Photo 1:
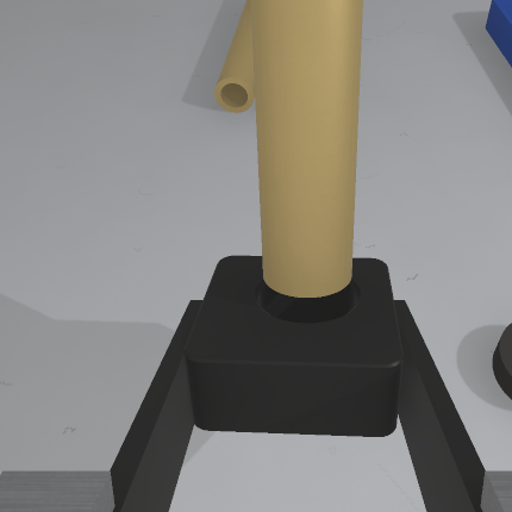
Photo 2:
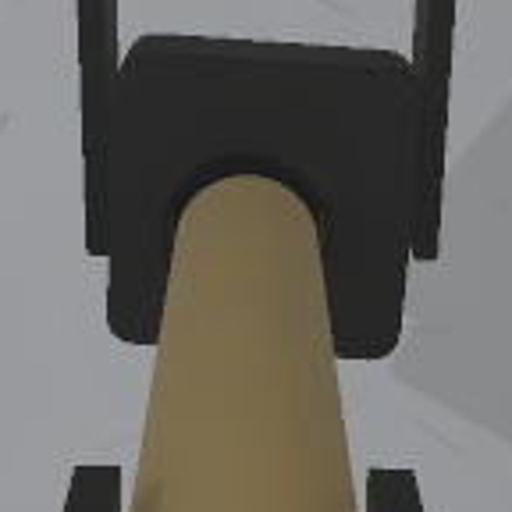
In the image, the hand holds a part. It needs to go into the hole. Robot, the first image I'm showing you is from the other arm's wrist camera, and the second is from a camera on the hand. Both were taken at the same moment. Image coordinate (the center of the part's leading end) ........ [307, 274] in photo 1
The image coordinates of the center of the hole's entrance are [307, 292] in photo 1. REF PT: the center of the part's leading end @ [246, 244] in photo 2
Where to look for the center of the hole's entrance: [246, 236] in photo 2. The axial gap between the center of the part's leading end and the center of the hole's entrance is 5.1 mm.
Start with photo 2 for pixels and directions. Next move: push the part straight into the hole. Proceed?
Yes. It's lined up and straight, so guide it straight in.
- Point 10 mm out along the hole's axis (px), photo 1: [307, 255]
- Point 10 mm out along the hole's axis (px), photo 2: [246, 253]
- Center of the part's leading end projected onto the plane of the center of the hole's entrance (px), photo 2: [246, 236]
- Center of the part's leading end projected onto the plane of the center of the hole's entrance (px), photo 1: [307, 292]
